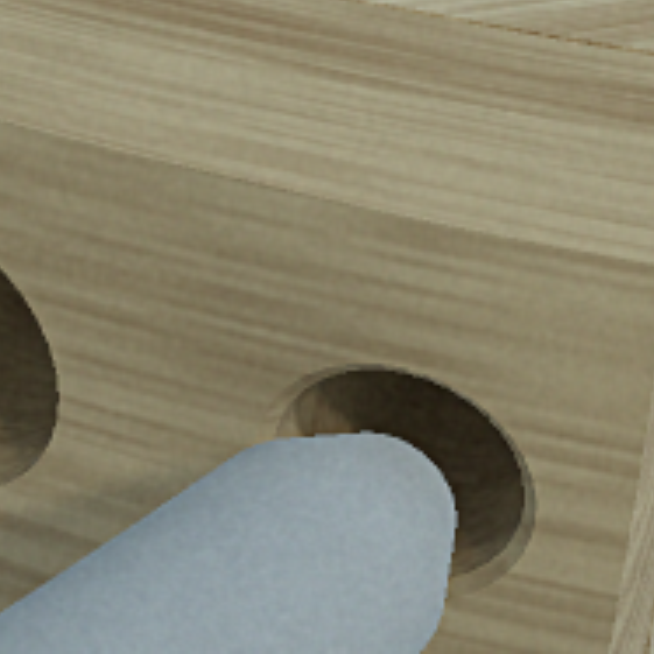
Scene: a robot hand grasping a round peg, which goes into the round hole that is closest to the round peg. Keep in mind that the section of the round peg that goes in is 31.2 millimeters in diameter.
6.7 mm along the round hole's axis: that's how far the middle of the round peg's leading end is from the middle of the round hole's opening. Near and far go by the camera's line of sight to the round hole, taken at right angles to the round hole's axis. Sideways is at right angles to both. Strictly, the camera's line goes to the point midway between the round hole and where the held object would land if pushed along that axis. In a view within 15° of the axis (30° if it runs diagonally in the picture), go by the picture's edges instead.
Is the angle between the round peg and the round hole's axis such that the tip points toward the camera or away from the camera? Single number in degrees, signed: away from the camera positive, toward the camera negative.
11
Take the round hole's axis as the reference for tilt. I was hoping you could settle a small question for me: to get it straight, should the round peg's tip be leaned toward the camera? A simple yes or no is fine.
Yes
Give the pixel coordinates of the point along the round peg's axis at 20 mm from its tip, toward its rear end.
x=311, y=568
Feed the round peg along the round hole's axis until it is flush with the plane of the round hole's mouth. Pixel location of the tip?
x=393, y=479
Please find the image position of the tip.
x=376, y=509
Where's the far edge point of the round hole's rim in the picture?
x=345, y=569
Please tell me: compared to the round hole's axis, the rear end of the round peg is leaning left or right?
Left
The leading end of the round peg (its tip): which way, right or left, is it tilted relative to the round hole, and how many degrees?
Right, 9°
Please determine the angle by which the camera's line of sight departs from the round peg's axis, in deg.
30
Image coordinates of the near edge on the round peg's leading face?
x=414, y=447
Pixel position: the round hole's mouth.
x=391, y=487
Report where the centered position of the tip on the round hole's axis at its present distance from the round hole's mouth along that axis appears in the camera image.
x=375, y=516
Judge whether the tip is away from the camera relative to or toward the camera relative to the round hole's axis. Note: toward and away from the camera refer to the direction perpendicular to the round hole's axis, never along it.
Toward
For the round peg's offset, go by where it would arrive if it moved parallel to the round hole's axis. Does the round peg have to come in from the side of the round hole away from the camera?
No
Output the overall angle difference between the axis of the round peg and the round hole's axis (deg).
14
